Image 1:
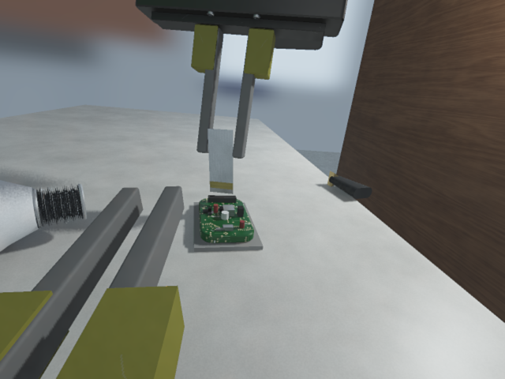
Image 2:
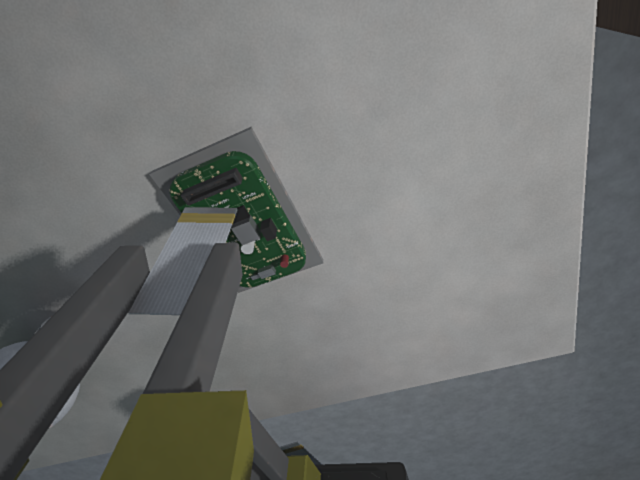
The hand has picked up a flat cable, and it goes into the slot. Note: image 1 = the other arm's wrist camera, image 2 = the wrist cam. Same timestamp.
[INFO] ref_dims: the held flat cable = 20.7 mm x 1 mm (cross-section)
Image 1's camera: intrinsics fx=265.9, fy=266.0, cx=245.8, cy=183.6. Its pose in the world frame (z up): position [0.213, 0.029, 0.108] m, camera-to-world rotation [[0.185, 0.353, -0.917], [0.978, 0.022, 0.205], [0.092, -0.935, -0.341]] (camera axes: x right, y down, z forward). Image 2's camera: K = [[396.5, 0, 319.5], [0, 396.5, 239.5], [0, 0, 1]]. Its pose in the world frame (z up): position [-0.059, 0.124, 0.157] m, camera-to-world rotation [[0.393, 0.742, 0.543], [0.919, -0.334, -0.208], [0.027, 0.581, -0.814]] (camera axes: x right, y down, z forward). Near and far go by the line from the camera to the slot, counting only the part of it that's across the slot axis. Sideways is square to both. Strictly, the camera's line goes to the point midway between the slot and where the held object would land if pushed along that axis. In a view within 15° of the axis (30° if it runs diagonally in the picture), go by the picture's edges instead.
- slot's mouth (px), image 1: [222, 196]
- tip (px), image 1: [221, 192]
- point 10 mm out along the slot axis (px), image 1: [223, 185]
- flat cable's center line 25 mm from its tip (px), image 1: [221, 165]
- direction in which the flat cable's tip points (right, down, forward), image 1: [-0.02, 0.93, 0.38]
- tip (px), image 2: [211, 208]
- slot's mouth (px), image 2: [210, 190]
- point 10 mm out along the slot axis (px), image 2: [205, 202]
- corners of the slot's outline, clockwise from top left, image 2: [185, 197], [233, 177], [236, 182], [188, 202]
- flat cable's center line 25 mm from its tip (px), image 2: [193, 248]
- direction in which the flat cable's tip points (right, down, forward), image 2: [0.04, -0.62, 0.78]
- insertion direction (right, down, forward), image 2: [-0.03, -0.58, 0.81]
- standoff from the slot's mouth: 5.6 mm
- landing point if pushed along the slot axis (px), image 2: [213, 201]
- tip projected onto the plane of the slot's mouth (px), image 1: [221, 198]
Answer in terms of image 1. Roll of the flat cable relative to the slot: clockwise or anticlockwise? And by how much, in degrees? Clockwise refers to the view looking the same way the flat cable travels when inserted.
23 degrees clockwise
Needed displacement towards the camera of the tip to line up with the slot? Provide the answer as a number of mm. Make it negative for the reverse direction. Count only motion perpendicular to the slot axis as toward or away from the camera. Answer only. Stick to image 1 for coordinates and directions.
-5.3
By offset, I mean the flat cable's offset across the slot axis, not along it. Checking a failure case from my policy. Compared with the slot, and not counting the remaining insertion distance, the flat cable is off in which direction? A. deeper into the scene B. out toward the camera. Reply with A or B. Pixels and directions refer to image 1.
B
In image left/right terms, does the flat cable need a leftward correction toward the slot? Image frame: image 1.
No
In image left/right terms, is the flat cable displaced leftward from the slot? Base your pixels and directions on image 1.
Yes
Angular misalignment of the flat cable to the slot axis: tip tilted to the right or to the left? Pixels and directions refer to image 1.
right
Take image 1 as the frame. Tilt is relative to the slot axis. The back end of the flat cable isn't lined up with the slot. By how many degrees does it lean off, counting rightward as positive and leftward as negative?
-4°
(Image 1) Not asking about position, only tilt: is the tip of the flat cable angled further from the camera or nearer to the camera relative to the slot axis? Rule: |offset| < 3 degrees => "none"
none
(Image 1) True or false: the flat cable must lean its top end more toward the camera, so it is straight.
False
